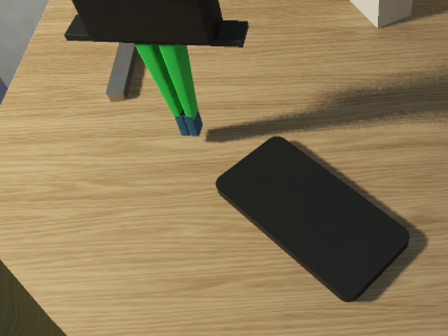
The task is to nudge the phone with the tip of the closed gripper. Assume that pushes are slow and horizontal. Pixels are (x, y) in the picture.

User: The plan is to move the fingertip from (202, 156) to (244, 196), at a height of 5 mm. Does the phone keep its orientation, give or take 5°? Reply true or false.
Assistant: false
